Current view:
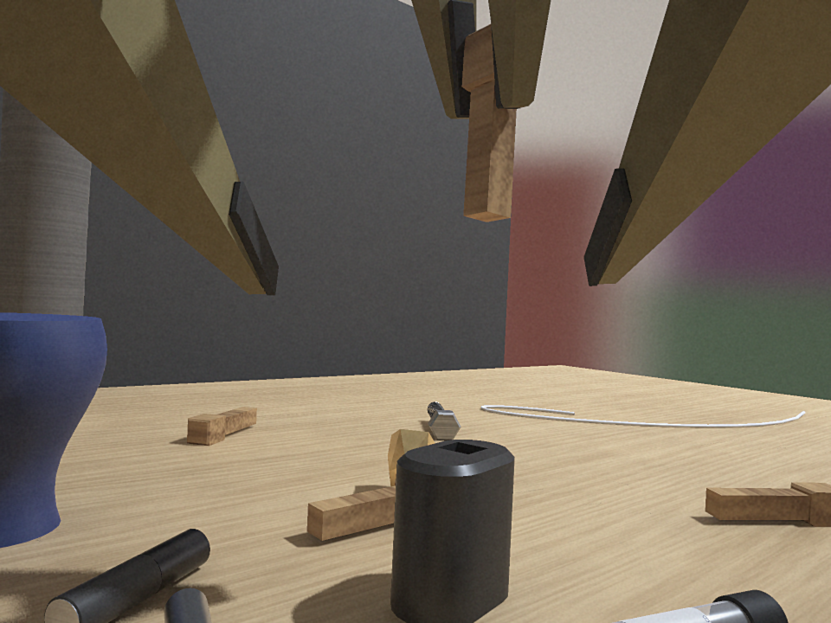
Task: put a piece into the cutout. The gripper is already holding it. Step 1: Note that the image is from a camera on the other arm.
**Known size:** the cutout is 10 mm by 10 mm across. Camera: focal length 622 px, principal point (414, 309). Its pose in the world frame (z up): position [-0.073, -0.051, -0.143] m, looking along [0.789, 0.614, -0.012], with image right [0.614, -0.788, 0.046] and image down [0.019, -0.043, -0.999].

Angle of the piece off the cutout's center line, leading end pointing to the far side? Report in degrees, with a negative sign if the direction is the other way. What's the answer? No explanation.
-5

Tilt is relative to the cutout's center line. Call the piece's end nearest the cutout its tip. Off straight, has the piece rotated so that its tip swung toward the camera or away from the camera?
Toward the camera

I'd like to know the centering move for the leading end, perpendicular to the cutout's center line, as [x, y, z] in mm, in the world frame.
[-6.5, 0.1, 0.0]

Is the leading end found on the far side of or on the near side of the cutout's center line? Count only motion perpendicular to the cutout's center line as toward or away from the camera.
far side

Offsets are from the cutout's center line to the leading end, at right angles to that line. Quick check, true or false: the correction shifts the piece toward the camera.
True

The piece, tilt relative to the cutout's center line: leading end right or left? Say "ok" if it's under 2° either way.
ok

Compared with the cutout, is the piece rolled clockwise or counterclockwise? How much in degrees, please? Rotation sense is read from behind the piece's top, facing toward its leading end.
clockwise, 13°

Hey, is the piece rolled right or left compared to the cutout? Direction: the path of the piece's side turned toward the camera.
left

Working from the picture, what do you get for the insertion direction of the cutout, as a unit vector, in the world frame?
[0.00, 0.00, -1.00]

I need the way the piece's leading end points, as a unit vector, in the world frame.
[-0.08, -0.04, -1.00]

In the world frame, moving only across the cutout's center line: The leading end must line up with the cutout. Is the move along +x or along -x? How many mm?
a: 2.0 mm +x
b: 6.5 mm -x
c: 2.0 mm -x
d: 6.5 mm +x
b
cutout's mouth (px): (462, 448)
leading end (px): (486, 216)
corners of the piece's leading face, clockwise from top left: (463, 215), (487, 211), (510, 217), (486, 222)
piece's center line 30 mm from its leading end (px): (493, 110)
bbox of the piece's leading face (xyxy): [463, 211, 510, 222]
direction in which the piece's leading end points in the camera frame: [-0.07, 1.00, -0.08]
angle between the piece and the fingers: 17°
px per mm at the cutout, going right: 3.8
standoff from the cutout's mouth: 62.5 mm
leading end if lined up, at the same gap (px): (473, 213)
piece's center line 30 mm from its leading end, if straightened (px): (492, 107)
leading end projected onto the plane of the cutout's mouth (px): (476, 444)
